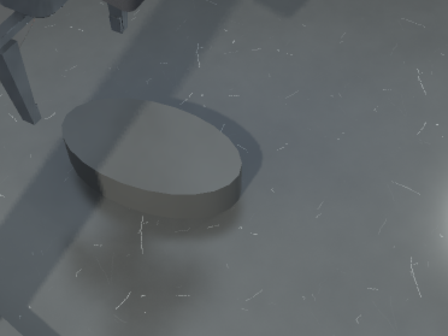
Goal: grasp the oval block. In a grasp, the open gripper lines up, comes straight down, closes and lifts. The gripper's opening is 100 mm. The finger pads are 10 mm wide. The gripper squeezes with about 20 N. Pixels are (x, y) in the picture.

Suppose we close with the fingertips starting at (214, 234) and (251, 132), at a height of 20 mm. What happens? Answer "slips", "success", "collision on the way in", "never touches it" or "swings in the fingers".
slips
